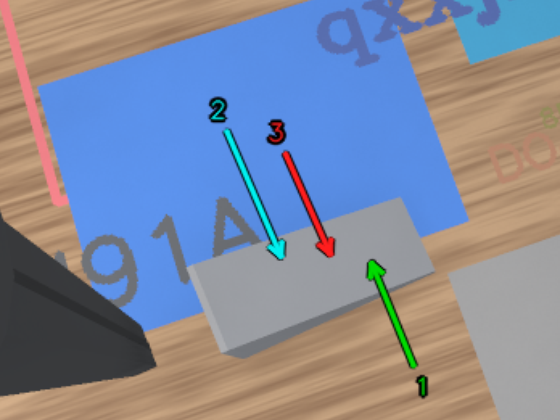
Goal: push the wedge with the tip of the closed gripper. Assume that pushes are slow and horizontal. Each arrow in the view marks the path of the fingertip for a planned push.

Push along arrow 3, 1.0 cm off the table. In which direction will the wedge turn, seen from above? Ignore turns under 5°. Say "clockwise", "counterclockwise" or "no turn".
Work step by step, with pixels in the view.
The push goes from (285, 153) to (330, 254).
In the view, it goes mostly down.
The center of mass is at (293, 284).
The push's line passes right of the center of mass.
Pushing down, right of the center of mass, turns it clockwise.
Answer: clockwise
